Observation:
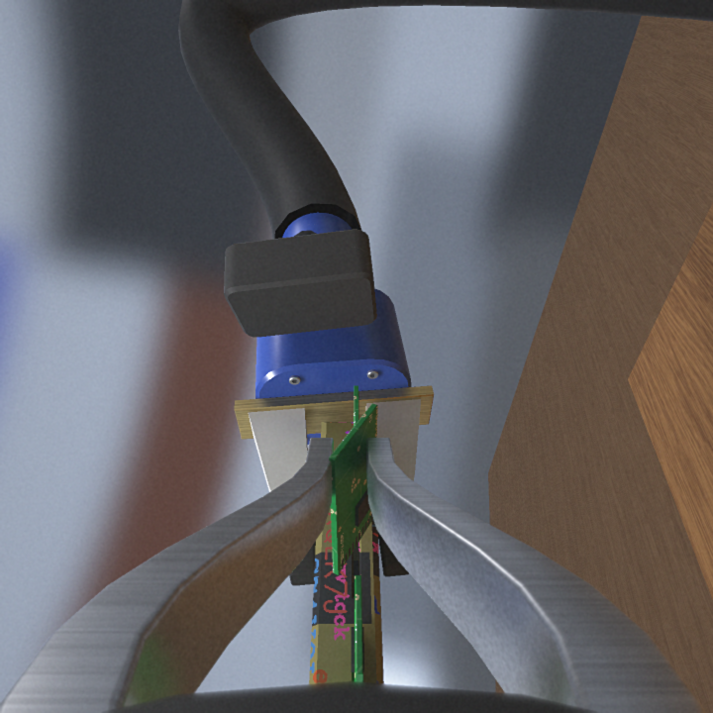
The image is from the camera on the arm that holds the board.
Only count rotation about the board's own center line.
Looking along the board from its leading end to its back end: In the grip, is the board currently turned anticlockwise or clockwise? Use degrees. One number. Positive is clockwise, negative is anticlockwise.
-28
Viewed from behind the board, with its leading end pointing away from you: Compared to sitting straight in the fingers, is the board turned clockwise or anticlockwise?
Clockwise
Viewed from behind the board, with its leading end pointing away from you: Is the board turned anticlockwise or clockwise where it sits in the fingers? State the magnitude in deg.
28 degrees clockwise
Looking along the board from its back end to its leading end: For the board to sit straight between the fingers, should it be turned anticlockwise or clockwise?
Anticlockwise
